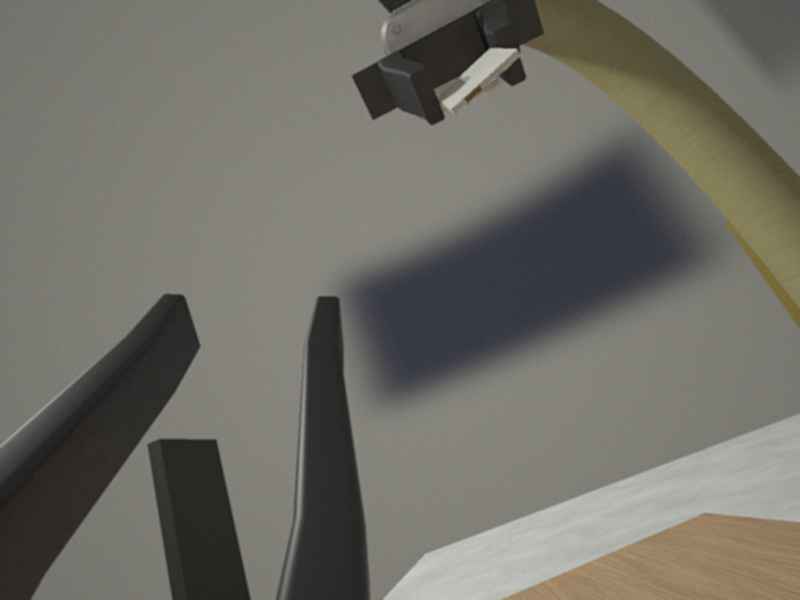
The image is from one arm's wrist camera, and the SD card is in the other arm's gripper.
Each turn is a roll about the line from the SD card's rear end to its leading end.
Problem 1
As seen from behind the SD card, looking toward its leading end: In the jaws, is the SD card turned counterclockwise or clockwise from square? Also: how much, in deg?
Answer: 16 degrees clockwise

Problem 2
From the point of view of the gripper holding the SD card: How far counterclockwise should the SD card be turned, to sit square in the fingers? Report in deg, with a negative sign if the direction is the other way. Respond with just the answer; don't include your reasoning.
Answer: +16
